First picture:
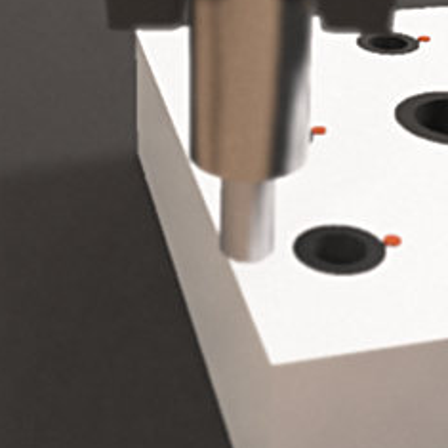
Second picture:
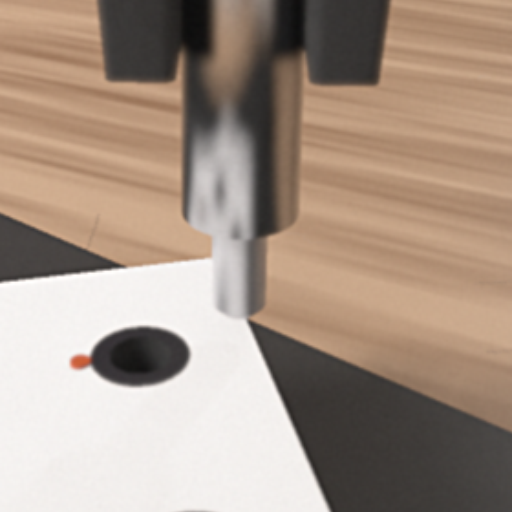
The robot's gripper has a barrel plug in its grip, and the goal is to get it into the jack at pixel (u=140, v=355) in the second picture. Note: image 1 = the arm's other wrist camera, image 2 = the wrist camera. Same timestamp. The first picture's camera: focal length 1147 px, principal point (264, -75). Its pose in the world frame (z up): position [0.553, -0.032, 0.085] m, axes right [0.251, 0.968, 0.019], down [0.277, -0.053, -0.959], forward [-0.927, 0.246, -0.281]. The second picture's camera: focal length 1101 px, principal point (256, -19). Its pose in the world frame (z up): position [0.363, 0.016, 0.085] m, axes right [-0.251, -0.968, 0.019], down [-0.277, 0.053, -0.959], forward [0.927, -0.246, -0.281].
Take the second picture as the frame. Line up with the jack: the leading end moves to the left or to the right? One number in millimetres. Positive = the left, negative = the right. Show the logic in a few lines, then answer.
Leading end at (238, 308), jack at (140, 355)
Gap along the axis ≈ 2.3 mm
Pushed straight in, it lands at (238, 328)
Its miss has a component of 98.0 px to the right
Scale that way ≈ 10.12 px/mm
Offset = 98.0 / 10.12 = 9.7 mm
Final answer: 9.7
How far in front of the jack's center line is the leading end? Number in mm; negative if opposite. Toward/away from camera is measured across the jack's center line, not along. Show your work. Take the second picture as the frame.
The second picture: leading end at (238, 308), jack at (140, 355)
The first picture: leading end at (247, 253), jack at (339, 249)
Let g be the gap along the axis, d the offset away from the second picture's camera, and s the offset to the right in the second picture
s ≈ 9.7 mm
In the second picture it looks 4.0 mm out along the axis: 0.82 g + 0.57 d - 0.03 s = 4.0
In the first picture it looks -1.0 mm out along the axis: 0.85 g - 0.52 d - 0.07 s = -1.0
Solving: g = 2.2 mm, d = 4.3 mm
Final answer: -4.3
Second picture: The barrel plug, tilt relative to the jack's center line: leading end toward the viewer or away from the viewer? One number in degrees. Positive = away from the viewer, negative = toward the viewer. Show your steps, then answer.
Leading end at (238, 308)
30 mm back along its center line: (243, 25)
If it were straight, that would be at (243, 25)
The difference has a component of 0.0 px toward the viewer
At about 3.48 px/mm, that's 0.0 / 3.48 = 0.0 mm
Its top leans asin(0.0 / 30) = 0° that way
Final answer: 0
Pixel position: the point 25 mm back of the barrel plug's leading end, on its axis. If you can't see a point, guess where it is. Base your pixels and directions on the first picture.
(251, 14)
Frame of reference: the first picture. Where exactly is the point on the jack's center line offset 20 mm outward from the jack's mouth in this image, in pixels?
(346, 69)
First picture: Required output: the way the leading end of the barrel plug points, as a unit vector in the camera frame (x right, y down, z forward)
[-0.02, 0.96, 0.28]
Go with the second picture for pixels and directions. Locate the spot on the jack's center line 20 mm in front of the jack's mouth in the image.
(138, 167)
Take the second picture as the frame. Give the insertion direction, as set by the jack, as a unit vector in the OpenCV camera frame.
[-0.02, 0.96, 0.28]
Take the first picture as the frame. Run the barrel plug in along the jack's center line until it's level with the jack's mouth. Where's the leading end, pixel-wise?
(246, 274)
